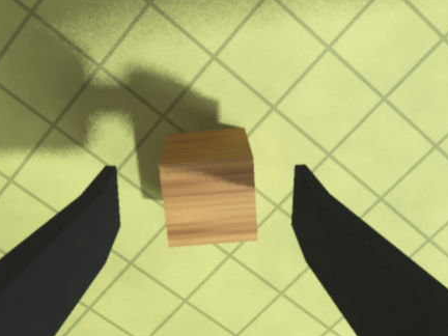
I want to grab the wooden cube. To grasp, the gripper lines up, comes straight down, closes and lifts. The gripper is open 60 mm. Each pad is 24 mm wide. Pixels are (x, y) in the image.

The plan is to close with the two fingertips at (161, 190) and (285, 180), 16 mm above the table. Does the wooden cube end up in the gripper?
Yes.
